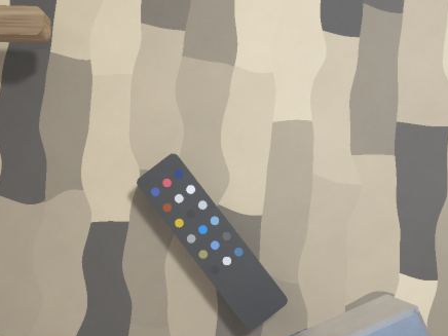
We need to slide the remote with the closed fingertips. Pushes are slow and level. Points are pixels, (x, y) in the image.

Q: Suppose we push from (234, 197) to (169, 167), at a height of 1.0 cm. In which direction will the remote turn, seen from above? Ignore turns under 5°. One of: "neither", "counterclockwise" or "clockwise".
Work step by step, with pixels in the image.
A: In the image, it goes mostly left.
The center of mass is at (212, 241).
The push's line passes above the center of mass.
Pushing left, above the center of mass, turns it counterclockwise.
Answer: counterclockwise
